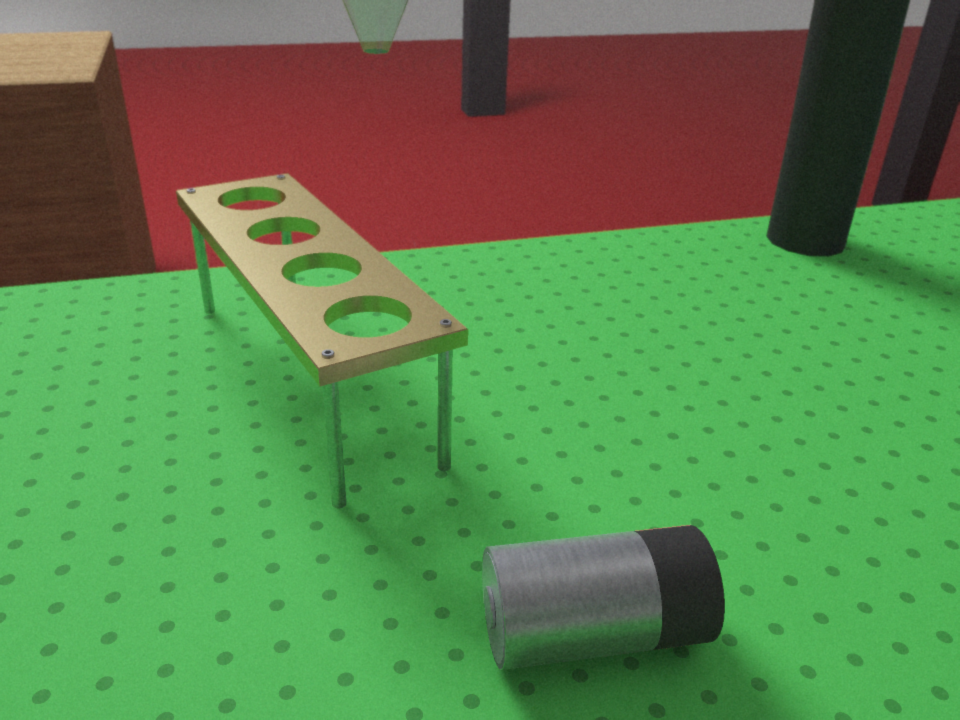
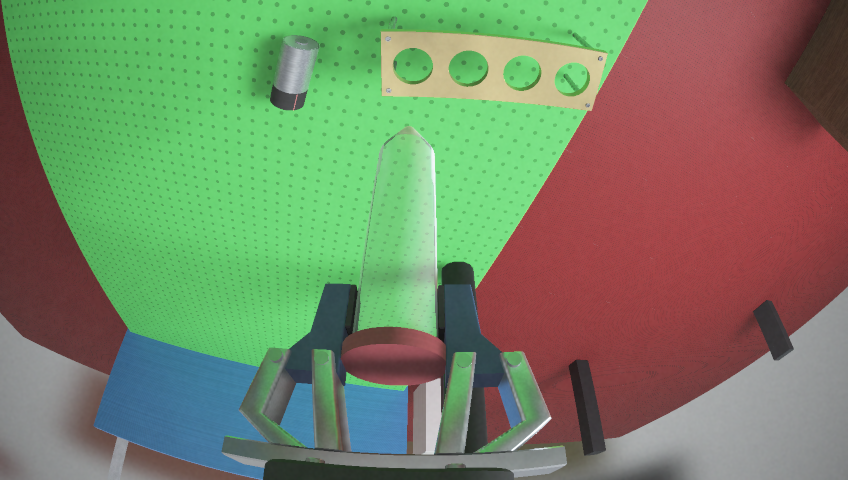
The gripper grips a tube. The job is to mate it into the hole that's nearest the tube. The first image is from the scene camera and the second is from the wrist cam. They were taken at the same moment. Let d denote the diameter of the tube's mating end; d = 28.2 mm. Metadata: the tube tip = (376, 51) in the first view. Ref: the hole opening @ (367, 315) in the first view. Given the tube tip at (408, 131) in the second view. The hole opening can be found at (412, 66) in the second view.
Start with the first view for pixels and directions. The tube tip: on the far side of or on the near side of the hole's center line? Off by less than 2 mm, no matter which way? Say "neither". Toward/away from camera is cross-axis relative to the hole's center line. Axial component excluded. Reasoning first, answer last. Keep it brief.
The first view: tip at (376, 51), hole at (367, 315)
The second view: tip at (408, 131), hole at (412, 66)
Let g be the gap along the axis, d the offset away from the first view's camera, and s the offset to the right in the first view
s ≈ 5.6 mm
In the first view it looks 75.5 mm out along the axis: 0.88 g + 0.48 d - 0.01 s = 75.5
In the second view it looks 0.7 mm across the axis (right is positive): 0.94 d - 0.35 s = 0.7
Solving: g = 84.3 mm, d = 2.8 mm
Answer: far side

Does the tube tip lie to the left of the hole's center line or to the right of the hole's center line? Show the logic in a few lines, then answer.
Tip at (376, 51), hole at (367, 315)
Gap along the axis ≈ 84.4 mm
Pushed straight in, it lands at (384, 311)
Its miss has a component of 16.7 px right
Scale that way ≈ 2.98 px/mm
Offset = 16.7 / 2.98 = 5.6 mm
Answer: right
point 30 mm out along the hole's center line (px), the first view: (364, 232)
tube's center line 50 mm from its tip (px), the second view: (404, 189)
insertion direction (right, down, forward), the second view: [0.00, -0.73, 0.69]
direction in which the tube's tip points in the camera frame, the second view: [0.00, -0.74, 0.68]
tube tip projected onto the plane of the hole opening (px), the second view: (413, 74)
